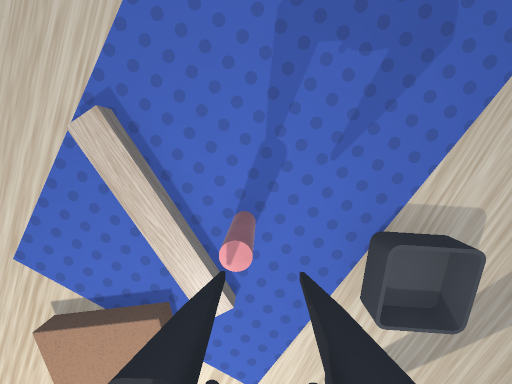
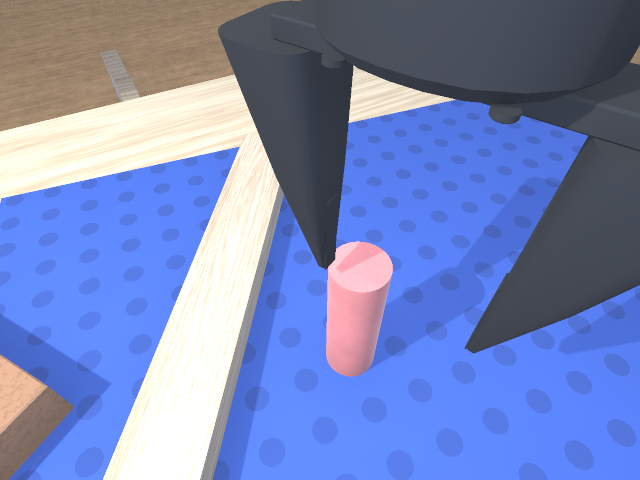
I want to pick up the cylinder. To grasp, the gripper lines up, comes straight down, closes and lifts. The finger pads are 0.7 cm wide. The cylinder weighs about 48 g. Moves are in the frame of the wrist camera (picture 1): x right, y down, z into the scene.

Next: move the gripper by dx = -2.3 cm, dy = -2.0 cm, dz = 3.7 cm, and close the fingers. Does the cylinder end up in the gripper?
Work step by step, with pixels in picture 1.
Open fingertips: (208, 240) and (268, 240)
Their height above the table: 5.2 cm
Way in: clear.
The fingers overlap it by 3.2 cm from their tips.
Width at the pads: 2.7 cm
Once gripped, the pads press on it head-on.
Weight: about 48 g
Center of mass: (240, 235), 0.0 cm horizontally from the middle of where it's gripped
The pads can hold that.
Answer: Yes

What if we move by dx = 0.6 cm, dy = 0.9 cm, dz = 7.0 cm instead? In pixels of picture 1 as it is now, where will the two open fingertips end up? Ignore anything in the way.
(240, 258) and (292, 258)

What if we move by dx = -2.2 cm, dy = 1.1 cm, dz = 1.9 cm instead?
(204, 279) and (270, 279)

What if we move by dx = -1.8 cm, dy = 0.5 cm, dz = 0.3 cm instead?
(204, 279) and (277, 280)

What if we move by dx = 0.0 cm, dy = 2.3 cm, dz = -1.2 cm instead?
(223, 311) and (302, 313)

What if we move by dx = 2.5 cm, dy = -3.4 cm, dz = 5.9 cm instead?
(255, 222) and (310, 222)

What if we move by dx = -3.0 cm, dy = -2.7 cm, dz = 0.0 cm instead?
(188, 241) and (262, 241)

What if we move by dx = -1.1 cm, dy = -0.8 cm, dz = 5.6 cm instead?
(222, 246) and (277, 247)
